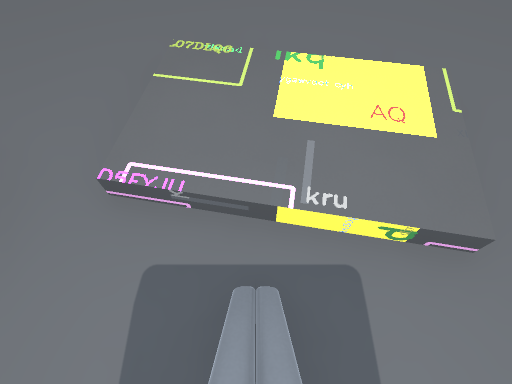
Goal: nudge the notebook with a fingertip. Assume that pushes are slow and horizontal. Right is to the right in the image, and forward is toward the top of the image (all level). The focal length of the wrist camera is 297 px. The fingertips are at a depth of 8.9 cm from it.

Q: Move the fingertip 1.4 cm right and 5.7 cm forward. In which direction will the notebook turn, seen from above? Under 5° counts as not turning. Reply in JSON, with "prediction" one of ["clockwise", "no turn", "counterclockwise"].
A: {"prediction": "no turn"}

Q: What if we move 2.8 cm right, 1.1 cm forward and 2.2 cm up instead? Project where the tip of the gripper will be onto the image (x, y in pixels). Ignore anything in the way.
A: [366, 235]

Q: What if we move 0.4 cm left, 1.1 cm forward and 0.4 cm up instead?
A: [241, 258]

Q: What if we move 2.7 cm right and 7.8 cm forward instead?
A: [316, 113]

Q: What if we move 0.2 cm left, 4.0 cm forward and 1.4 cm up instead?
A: [249, 164]
